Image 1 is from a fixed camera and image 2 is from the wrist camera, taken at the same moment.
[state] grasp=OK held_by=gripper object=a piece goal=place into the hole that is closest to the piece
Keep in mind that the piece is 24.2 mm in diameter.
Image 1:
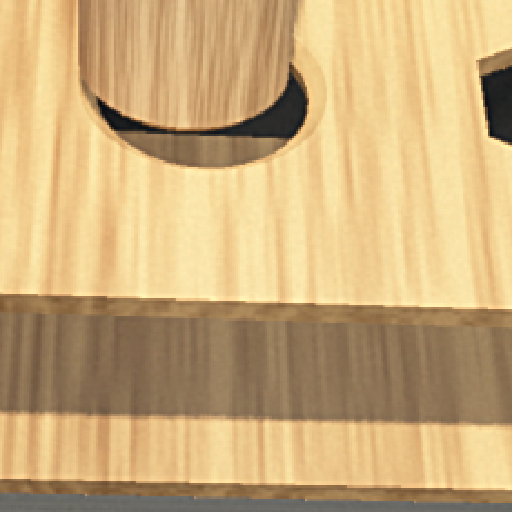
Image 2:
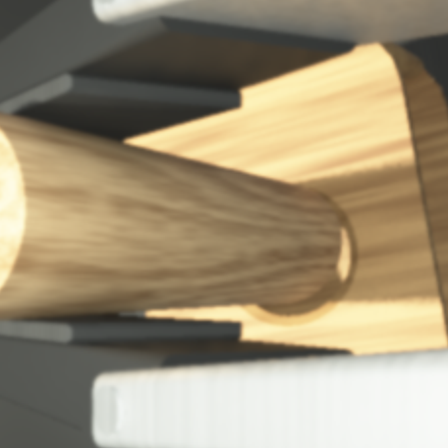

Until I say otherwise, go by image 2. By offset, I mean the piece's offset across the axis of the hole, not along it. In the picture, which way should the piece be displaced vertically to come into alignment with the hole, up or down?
Down
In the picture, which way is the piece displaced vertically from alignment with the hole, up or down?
Up
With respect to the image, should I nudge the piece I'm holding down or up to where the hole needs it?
down
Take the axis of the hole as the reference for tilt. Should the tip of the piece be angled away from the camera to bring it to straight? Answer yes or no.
no
